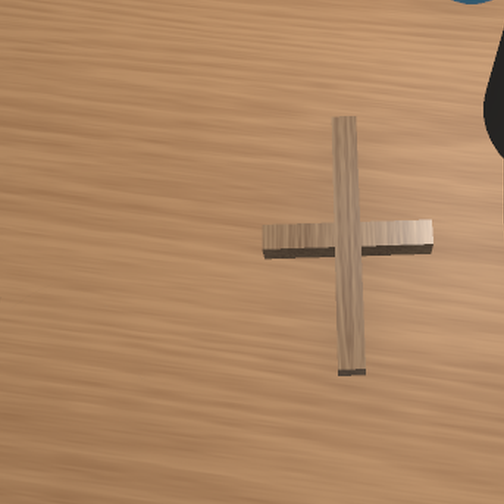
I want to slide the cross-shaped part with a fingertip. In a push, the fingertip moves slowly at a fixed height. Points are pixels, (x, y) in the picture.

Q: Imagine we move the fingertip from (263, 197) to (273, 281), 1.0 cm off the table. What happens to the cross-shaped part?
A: It slides, and turns counterclockwise by about 30° (seen from above).
